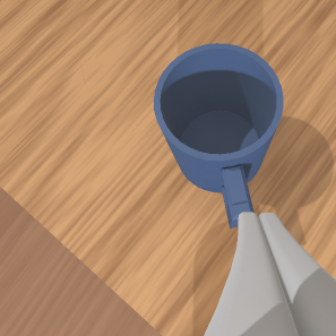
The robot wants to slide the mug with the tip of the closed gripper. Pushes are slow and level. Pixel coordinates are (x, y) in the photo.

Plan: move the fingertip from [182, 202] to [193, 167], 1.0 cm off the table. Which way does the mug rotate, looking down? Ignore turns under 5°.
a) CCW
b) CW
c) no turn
b
